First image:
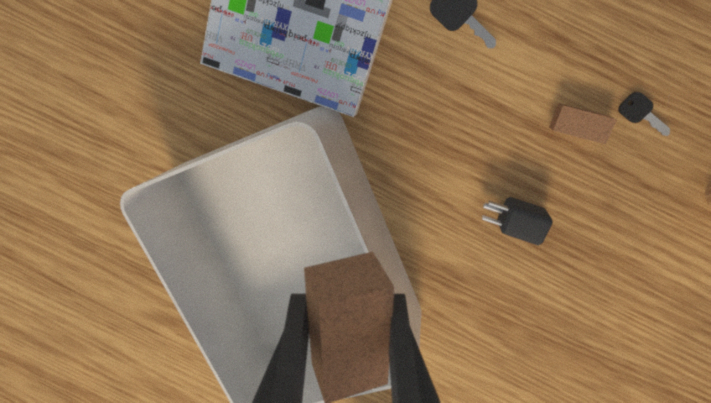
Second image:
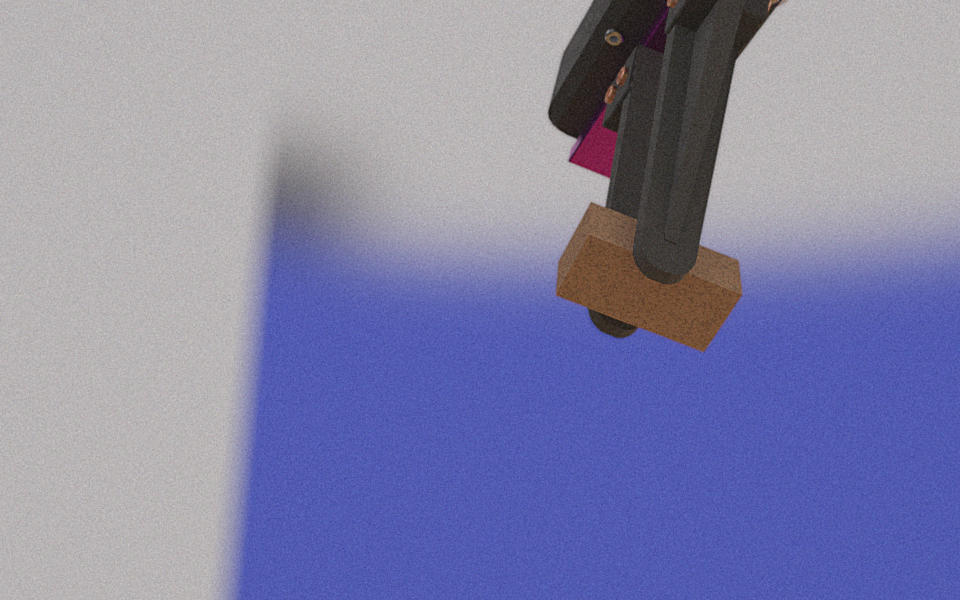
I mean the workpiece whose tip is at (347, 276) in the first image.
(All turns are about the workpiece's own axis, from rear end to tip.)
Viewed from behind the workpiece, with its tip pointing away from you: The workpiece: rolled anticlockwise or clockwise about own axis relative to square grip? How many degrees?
20° clockwise

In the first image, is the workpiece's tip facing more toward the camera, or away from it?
Toward
